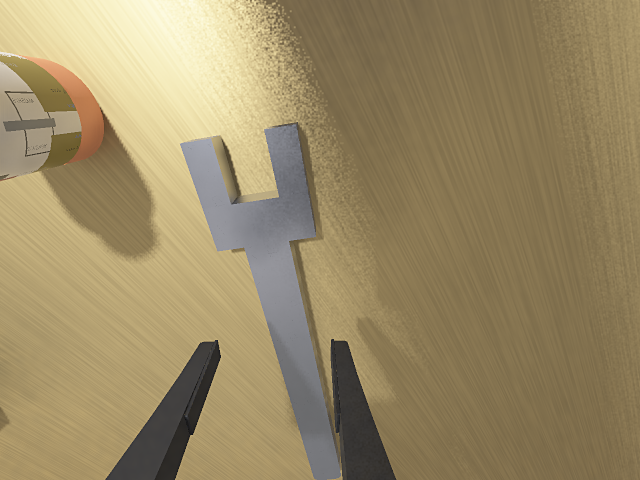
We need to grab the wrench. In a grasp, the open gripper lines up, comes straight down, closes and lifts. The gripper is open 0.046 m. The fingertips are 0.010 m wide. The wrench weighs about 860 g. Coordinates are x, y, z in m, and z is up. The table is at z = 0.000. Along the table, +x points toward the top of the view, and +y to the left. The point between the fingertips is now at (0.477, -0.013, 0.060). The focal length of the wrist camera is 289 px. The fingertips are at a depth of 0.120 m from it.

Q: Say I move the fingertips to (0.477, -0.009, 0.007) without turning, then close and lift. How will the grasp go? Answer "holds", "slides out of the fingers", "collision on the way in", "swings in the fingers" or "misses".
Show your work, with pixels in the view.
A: Open fingertips: (237, 278) and (317, 277)
Their height above the table: 0.007 m
Way in: clear.
The fingers overlap it by 0.007 m from their tips.
Width at the pads: 0.025 m
Once gripped, the pads press on it about 10° from head-on.
Weight: about 860 g
Center of mass: (294, 340), 0.049 m horizontally from the middle of where it's gripped
That's more twist than the pads can resist.
Answer: swings in the fingers

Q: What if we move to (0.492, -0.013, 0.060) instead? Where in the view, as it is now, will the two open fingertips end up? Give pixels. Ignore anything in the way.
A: (214, 321) and (331, 320)

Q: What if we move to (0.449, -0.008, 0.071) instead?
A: (208, 417) and (317, 416)

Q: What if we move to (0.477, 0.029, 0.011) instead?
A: (170, 281) and (252, 281)

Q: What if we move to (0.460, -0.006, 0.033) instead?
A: (224, 332) and (312, 332)
